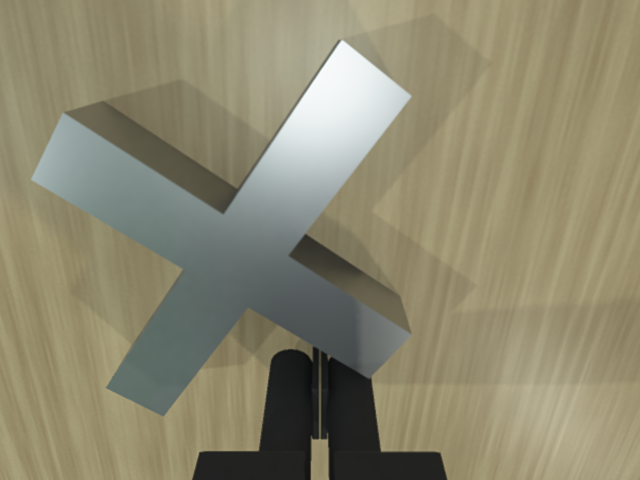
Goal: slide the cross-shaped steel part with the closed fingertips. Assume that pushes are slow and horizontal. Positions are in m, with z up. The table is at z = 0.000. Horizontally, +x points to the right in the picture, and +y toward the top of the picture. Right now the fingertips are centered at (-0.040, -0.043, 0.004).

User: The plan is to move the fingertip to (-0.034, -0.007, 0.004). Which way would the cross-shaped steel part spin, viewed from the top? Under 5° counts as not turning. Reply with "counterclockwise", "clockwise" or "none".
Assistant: counterclockwise

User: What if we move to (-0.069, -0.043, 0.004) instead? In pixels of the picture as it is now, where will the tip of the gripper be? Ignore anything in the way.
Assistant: (218, 370)

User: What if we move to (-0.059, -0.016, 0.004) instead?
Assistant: (246, 290)
